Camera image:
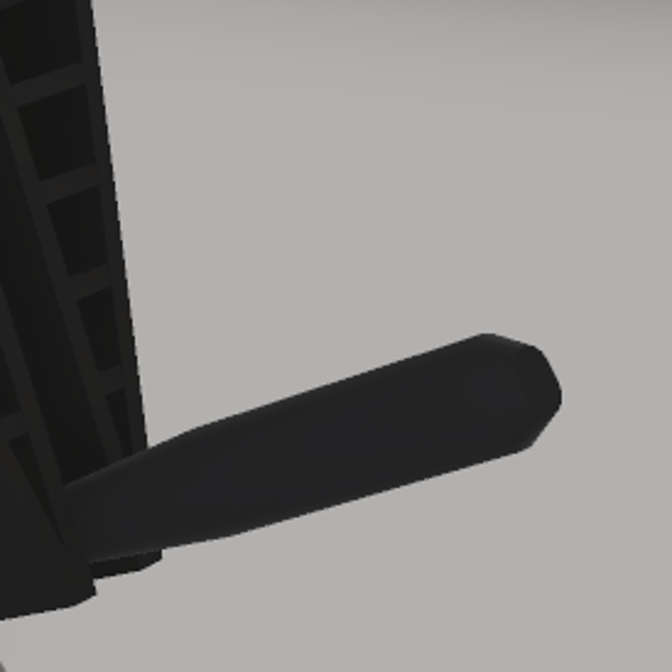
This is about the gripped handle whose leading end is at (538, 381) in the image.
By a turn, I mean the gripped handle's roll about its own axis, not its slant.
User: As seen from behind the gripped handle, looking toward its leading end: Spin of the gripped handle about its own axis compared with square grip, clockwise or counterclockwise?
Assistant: clockwise
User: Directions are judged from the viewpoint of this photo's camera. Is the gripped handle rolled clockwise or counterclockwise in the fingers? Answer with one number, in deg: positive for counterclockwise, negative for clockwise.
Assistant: 7
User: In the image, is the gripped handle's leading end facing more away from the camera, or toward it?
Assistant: toward
